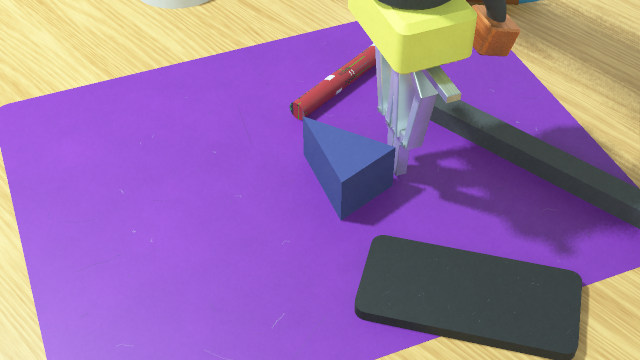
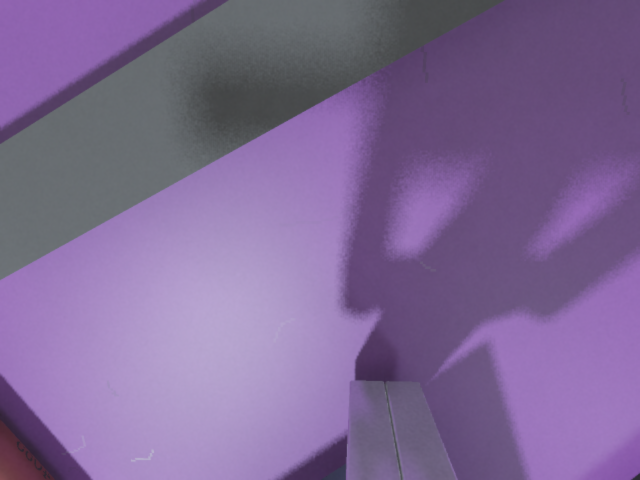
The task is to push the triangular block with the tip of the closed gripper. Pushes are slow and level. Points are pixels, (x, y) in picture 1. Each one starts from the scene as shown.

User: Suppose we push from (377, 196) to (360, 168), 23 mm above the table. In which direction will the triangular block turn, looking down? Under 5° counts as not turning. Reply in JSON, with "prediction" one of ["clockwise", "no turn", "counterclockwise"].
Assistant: {"prediction": "counterclockwise"}

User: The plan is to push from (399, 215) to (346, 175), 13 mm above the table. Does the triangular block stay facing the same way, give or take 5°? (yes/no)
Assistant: yes

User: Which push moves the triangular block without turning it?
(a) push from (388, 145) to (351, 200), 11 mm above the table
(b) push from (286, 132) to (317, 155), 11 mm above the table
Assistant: (b)

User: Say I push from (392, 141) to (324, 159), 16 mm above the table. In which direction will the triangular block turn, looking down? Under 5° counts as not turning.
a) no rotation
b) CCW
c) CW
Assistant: b

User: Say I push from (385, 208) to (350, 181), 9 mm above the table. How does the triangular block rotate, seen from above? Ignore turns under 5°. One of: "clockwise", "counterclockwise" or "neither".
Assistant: neither

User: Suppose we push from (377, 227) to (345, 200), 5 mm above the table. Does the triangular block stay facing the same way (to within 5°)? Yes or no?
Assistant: No

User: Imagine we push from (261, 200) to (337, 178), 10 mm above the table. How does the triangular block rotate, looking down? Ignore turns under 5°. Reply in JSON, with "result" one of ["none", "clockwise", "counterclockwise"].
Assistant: {"result": "none"}

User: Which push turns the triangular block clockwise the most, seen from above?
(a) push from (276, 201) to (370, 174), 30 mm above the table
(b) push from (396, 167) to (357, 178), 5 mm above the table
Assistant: (b)
